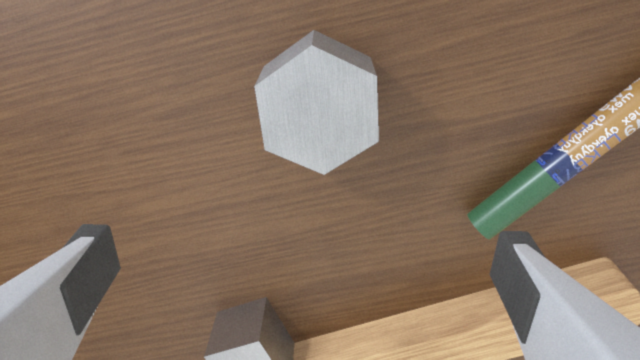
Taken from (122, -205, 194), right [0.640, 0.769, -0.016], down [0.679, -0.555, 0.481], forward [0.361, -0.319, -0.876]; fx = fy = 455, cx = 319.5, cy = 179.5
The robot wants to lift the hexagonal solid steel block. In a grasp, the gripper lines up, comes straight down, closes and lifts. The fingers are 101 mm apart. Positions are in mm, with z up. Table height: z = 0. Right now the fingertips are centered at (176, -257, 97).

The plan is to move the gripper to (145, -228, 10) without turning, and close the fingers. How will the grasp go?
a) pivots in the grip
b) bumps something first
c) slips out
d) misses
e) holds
c
